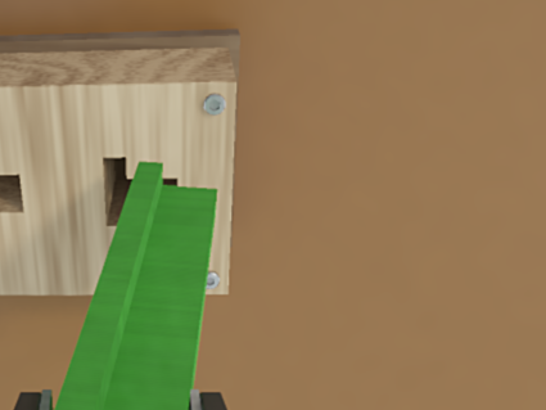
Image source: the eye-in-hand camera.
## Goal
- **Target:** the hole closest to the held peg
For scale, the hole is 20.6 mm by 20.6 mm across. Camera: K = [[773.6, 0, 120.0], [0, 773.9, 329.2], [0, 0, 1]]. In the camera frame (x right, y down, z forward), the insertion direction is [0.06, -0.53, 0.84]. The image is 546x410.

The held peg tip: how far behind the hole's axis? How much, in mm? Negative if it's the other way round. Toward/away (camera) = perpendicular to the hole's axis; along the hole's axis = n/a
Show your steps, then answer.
Leading end at [177, 200], hole at [141, 192]
Gap along the axis ≈ 15.3 mm
Pushed straight in, it lands at [177, 178]
Its miss has a component of 15.8 px toward the viewer
Scale that way ≈ 3.41 px/mm
Offset = 15.8 / 3.41 = 4.6 mm
=> -4.6
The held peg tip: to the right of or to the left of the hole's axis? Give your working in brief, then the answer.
Leading end at [177, 200], hole at [141, 192]
Gap along the axis ≈ 15.3 mm
Pushed straight in, it lands at [177, 178]
Its miss has a component of 35.4 px to the right
Scale that way ≈ 3.61 px/mm
Offset = 35.4 / 3.61 = 9.8 mm
=> Right
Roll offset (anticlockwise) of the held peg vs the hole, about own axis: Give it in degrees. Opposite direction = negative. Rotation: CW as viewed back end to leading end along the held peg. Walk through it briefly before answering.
Across its leading end, its midline runs from [138, 197] to [216, 202]
Matched to the hole, that would run from [138, 199] to [216, 201]
So it's rolled about 2° clockwise
=> -2
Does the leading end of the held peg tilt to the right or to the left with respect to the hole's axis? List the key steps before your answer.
Leading end at [177, 200]
50 mm back along its center line: [153, 308]
If it were straight, that would be at [176, 296]
The difference has a component of 22.9 px to the left
At about 4.86 px/mm, that's 22.9 / 4.86 = 4.7 mm
Its back end leans asin(4.7 / 50) = 5° that way, so its leading end points to the right
=> Right
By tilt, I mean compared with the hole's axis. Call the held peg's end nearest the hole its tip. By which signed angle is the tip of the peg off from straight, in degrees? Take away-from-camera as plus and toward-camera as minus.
-4°
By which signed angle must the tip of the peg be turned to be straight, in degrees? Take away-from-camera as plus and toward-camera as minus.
+4°
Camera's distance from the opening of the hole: 21.9 cm
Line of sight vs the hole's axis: 22 deg
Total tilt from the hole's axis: 7 deg
